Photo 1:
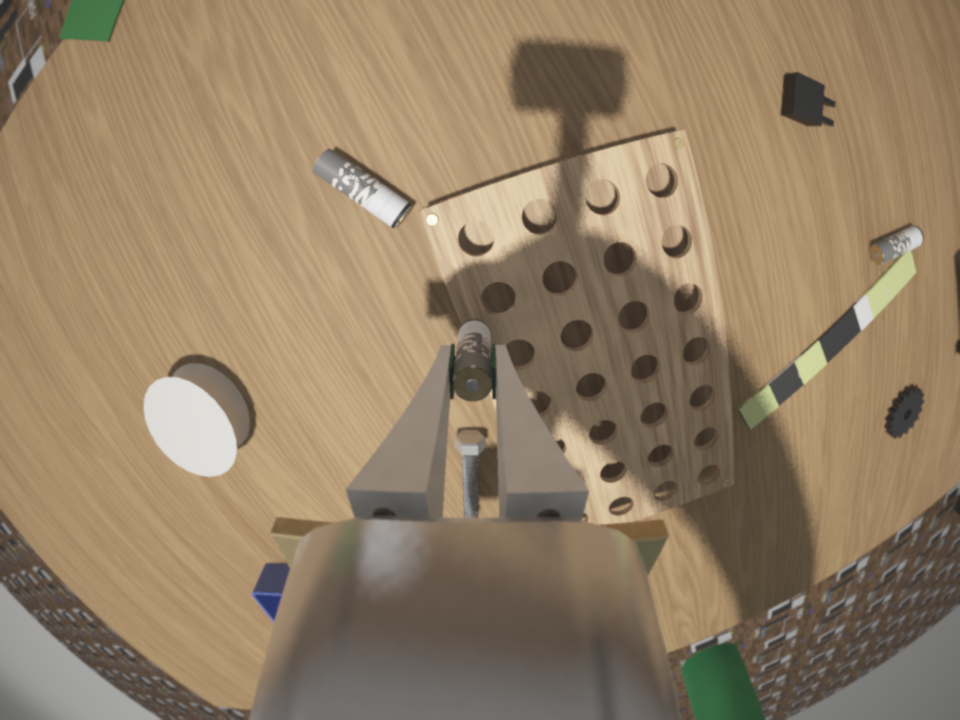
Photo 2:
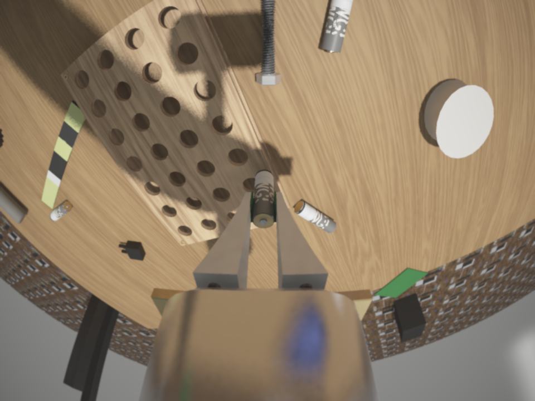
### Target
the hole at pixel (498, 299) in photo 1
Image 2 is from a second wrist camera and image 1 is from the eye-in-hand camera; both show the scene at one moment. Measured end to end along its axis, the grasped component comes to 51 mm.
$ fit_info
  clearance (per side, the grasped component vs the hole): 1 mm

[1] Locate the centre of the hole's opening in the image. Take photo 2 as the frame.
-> (251, 185)
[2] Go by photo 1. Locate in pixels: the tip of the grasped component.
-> (474, 333)
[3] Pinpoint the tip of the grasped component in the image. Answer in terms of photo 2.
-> (264, 176)
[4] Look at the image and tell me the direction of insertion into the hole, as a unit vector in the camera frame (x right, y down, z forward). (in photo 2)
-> [0.00, -0.65, 0.76]
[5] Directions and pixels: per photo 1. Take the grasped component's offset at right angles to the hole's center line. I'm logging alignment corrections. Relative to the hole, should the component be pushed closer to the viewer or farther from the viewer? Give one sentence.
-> It should be pushed closer to the viewer.
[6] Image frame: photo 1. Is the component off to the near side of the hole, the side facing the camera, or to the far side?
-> far
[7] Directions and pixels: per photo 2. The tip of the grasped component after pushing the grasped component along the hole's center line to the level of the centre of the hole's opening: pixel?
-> (264, 171)
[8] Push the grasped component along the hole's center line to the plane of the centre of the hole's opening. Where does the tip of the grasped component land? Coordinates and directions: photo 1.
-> (474, 328)
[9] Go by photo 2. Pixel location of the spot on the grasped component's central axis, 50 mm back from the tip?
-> (263, 221)
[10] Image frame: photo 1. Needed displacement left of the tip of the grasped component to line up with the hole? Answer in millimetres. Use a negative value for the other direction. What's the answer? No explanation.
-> -11.5
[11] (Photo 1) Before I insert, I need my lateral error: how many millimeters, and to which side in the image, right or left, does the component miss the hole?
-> 11.5 mm, left
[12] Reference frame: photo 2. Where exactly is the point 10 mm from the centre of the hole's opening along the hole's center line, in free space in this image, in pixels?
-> (251, 192)
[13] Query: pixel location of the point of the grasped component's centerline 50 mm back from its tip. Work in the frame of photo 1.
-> (472, 384)
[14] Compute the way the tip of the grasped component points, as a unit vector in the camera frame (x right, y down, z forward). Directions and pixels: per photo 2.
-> [0.00, -0.65, 0.76]
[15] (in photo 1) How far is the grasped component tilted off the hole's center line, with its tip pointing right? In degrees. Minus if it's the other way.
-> 0
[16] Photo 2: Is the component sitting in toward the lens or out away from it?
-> in
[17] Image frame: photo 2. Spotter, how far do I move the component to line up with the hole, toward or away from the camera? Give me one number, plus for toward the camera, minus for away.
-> -14.9 mm
